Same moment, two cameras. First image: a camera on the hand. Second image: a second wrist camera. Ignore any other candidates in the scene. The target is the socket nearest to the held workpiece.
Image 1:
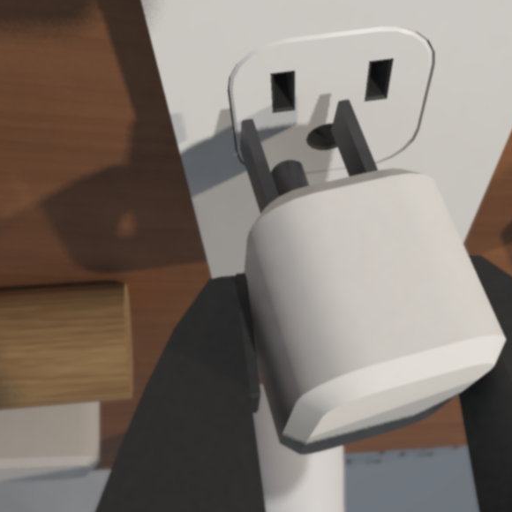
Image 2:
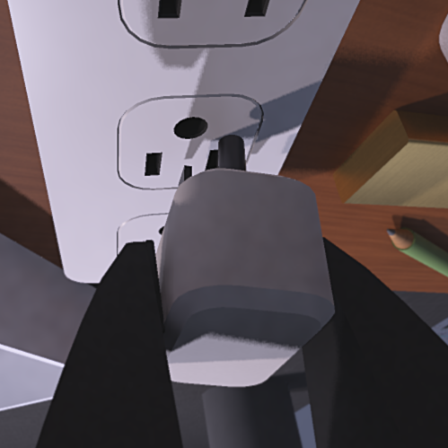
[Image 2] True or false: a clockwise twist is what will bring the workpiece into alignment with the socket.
False

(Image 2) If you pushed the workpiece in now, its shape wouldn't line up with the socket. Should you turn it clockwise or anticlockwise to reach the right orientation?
Turn it anticlockwise.

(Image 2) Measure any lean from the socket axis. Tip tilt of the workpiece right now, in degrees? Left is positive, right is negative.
-7°

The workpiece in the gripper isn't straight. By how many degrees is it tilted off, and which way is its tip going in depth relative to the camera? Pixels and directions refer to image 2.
7°, tip away from the camera

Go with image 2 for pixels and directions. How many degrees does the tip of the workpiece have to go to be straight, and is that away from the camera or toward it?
7°, toward the camera

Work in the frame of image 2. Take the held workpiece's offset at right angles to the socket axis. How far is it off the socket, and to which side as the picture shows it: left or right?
6 mm to the right
